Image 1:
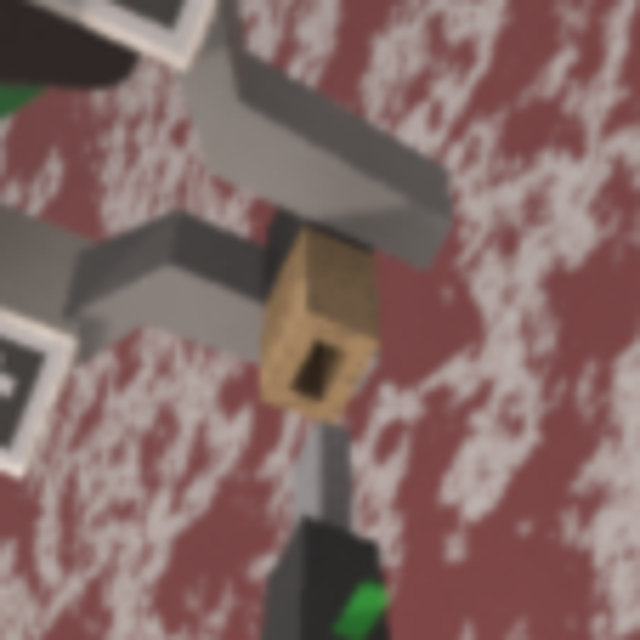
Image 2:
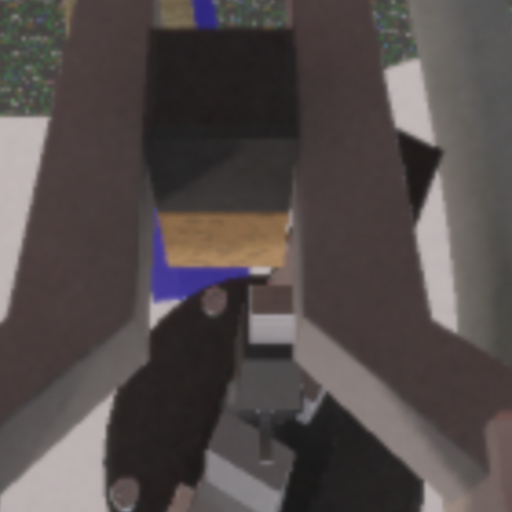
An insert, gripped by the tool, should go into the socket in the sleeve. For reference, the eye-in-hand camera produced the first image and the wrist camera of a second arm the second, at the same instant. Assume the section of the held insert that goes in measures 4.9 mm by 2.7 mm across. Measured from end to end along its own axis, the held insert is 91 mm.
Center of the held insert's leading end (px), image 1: (321, 448)
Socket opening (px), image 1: (319, 371)
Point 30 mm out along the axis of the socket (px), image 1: (321, 599)
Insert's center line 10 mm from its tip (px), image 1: (322, 530)
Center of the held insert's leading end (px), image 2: (276, 300)
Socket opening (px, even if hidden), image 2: (226, 220)
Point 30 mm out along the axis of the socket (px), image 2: (228, 302)
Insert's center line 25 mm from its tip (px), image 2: (270, 350)
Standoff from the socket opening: 18.6 mm
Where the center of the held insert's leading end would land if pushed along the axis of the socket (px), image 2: (282, 247)
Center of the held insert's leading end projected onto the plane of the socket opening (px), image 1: (319, 317)
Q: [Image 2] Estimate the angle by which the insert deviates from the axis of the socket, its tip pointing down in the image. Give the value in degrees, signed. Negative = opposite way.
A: 0.0
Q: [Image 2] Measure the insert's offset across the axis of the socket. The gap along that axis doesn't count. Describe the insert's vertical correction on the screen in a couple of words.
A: Move it up
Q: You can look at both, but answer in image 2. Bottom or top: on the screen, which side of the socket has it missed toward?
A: bottom
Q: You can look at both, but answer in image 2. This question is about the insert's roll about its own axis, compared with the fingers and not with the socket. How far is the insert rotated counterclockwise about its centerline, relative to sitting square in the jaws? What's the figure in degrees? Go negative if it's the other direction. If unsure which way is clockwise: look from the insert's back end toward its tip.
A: -26.7
